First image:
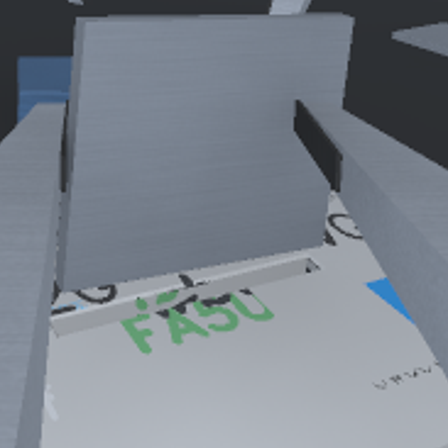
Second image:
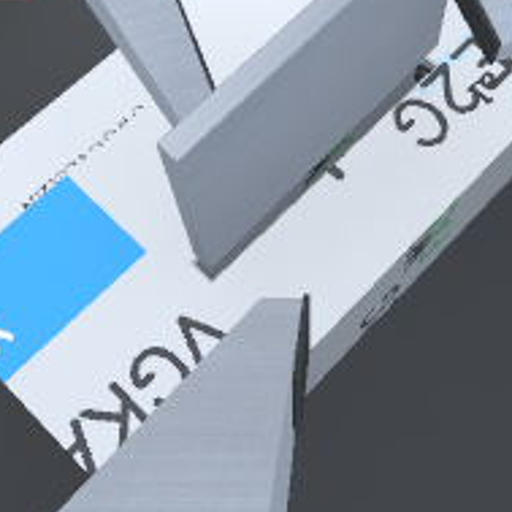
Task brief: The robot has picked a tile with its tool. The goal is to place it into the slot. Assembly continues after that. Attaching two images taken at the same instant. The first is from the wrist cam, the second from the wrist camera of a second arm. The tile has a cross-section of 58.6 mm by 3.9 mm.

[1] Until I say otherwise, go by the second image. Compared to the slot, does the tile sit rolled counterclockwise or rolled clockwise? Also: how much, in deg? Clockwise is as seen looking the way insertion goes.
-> 0°
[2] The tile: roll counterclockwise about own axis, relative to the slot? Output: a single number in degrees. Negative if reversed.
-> 0
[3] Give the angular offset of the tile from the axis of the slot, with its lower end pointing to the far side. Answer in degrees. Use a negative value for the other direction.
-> 4
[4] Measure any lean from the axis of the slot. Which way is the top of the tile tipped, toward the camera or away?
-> toward
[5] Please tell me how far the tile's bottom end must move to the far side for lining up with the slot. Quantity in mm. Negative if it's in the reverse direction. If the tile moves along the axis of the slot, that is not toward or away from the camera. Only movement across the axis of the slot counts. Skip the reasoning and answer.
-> 0.2
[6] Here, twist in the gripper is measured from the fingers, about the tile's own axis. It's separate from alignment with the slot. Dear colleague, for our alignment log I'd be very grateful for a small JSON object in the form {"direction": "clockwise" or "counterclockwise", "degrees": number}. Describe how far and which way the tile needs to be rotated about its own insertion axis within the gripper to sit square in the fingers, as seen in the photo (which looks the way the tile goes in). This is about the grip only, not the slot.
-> {"direction": "clockwise", "degrees": 25}
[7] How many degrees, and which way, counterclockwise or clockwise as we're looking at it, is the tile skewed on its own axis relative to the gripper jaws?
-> 25 degrees counterclockwise
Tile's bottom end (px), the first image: (198, 263)
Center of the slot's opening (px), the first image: (195, 290)
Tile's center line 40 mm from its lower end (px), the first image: (220, 64)
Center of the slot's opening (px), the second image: (321, 159)
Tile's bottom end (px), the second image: (321, 145)
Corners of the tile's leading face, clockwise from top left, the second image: (193, 254), (421, 33), (437, 46), (209, 269)
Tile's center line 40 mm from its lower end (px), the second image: (322, 39)
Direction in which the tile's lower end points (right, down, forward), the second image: [-0.02, 0.42, 0.91]
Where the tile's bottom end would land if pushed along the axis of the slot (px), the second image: (321, 160)
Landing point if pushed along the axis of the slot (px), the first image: (195, 290)
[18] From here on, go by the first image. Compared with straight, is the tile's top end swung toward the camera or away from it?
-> The top end is swung away from the camera.
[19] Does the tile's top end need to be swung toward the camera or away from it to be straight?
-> The top end needs to be swung toward the camera.
